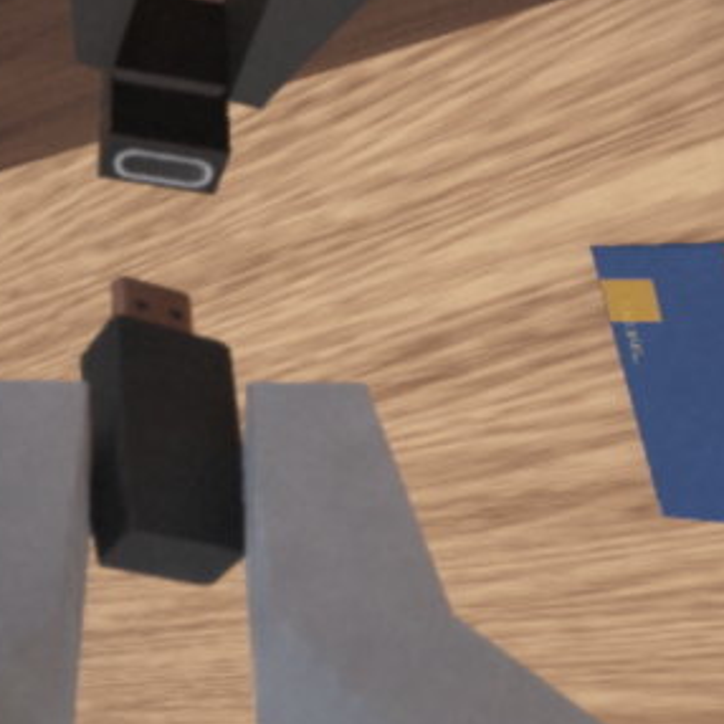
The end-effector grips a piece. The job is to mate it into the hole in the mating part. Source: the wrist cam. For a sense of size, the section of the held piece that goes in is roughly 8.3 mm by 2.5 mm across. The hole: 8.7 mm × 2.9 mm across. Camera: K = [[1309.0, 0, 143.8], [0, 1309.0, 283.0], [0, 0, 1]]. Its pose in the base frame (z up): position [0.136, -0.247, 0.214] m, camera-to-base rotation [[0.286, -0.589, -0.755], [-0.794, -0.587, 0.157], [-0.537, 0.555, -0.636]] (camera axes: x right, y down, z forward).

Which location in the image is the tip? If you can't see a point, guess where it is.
(150, 290)

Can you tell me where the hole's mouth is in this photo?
(163, 168)

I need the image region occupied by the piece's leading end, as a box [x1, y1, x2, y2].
[110, 274, 190, 306]

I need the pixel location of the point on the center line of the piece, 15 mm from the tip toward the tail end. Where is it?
(160, 422)

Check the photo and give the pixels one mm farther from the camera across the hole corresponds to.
7.1

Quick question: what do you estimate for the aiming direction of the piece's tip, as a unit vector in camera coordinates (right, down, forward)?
[-0.06, -0.77, 0.64]

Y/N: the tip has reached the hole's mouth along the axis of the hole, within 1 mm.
No

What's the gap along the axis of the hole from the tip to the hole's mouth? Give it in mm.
11 mm

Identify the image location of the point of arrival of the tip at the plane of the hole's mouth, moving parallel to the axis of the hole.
(151, 203)

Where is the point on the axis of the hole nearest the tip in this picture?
(163, 256)

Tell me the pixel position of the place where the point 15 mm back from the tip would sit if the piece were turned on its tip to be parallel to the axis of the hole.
(149, 425)

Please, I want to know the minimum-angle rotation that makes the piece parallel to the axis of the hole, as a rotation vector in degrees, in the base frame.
[-3, -2, -1]

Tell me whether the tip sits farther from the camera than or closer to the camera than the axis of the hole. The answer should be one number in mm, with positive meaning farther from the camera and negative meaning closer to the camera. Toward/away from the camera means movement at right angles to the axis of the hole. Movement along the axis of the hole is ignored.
5

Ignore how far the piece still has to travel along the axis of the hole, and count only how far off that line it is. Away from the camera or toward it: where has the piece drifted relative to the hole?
Away from it

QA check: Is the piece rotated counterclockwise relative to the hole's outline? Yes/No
No

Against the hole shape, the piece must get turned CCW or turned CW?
CCW

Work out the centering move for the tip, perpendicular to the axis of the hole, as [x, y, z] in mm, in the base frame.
[5.3, 0.3, 0.2]

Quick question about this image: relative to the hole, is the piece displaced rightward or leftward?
It's displaced leftward.

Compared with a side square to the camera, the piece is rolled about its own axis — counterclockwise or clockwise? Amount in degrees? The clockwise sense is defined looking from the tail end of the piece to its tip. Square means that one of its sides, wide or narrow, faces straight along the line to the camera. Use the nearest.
30.1° clockwise

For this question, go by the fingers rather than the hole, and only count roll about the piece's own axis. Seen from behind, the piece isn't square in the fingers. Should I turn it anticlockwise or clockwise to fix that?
anticlockwise

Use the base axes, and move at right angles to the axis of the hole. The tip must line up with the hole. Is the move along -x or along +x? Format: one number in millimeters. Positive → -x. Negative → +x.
-5
